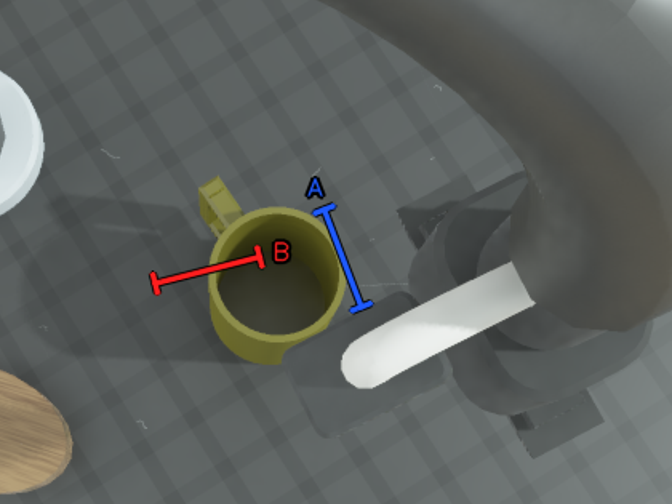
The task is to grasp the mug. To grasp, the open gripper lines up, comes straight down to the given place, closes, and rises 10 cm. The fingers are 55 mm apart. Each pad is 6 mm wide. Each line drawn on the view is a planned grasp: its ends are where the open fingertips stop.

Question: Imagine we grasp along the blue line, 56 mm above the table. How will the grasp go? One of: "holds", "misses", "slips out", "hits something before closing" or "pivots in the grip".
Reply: slips out
